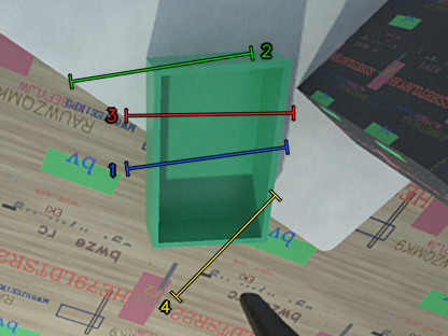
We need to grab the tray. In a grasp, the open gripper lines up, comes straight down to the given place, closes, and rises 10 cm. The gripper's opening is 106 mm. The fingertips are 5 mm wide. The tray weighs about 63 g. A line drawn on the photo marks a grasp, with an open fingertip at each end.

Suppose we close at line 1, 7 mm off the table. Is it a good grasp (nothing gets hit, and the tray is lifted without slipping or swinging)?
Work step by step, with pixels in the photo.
Open fingertips: [127, 168] and [286, 147]
Way in: clear.
The fingers overlap it by 23 mm from their tips.
Width at the pads: 76 mm
Once gripped, the pads press on it about 5° from head-on.
Weight: about 63 g
Center of mass: [206, 150], 7 mm horizontally from the middle of where it's gripped
The pads can hold that.
Answer: Yes
